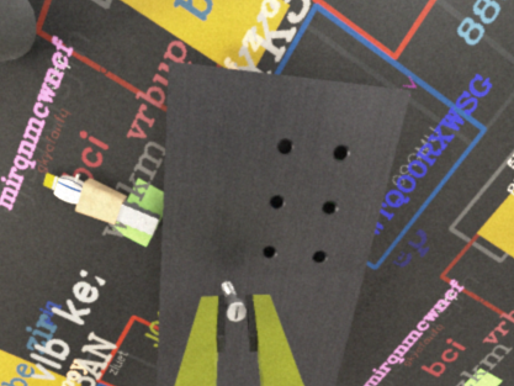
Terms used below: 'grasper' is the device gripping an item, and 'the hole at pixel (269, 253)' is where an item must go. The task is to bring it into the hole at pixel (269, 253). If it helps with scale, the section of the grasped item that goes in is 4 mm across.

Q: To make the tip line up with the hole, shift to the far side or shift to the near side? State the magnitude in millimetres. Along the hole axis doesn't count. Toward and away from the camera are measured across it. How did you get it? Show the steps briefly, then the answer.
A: Tip at (227, 285), hole at (269, 253)
Gap along the axis ≈ 7.9 mm
Pushed straight in, it lands at (227, 277)
Its miss has a component of 19.4 px to the far side
Scale that way ≈ 2.29 px/mm
Offset = 19.4 / 2.29 = 8.5 mm
Answer: 8.5 mm to the near side
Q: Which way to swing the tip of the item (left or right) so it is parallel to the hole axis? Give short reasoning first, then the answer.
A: Tip at (227, 285)
10 mm back along its center line: (231, 298)
If it were straight, that would be at (226, 297)
The difference has a component of 4.6 px right
At about 2.73 px/mm, that's 4.6 / 2.73 = 1.7 mm
Its rear end leans asin(1.7 / 10) = 10° that way, so its tip points left
Answer: Right
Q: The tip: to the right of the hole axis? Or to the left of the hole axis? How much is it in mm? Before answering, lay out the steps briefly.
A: Tip at (227, 285), hole at (269, 253)
Gap along the axis ≈ 7.9 mm
Pushed straight in, it lands at (227, 277)
Its miss has a component of 44.6 px left
Scale that way ≈ 2.51 px/mm
Offset = 44.6 / 2.51 = 17.8 mm
Answer: 17.8 mm left
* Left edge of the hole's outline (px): (263, 253)
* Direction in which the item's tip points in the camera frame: [-0.19, -0.44, 0.88]
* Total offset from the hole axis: 19.7 mm
